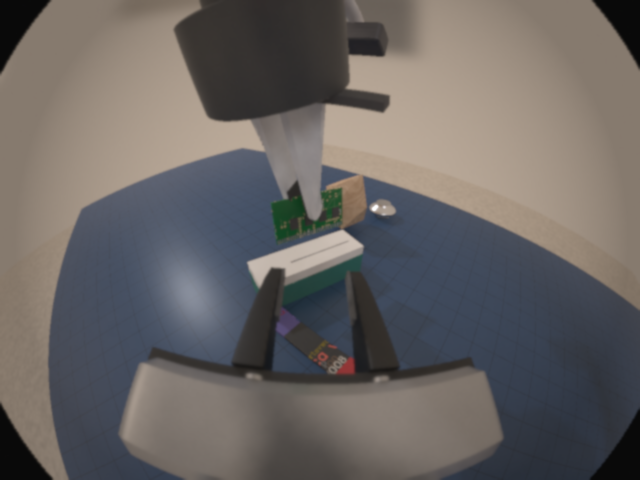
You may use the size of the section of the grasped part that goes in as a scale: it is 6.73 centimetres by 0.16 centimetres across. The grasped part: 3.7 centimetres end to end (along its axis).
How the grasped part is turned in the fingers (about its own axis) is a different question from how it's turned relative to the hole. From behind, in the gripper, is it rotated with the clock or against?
with
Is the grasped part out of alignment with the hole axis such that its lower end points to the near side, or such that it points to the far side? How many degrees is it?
Near side, 7 degrees
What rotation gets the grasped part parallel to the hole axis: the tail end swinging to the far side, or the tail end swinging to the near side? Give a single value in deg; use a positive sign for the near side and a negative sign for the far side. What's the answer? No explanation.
7
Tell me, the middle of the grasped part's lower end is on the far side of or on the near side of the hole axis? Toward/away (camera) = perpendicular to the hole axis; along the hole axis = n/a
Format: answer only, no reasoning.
Near side
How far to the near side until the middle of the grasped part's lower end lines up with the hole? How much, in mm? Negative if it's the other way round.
-7
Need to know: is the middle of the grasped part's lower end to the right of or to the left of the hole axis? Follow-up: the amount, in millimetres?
Left, 10 mm
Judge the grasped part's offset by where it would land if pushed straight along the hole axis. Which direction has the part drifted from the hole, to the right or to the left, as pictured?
It has drifted to the left.
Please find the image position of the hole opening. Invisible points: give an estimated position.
[321, 250]
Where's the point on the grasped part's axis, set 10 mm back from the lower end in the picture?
[310, 223]
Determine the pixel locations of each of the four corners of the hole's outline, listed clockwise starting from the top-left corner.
[290, 261], [348, 240], [349, 241], [291, 262]
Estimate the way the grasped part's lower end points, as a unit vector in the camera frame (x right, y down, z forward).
[0.04, 0.88, 0.47]
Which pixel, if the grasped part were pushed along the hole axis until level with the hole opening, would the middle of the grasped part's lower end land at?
[311, 255]
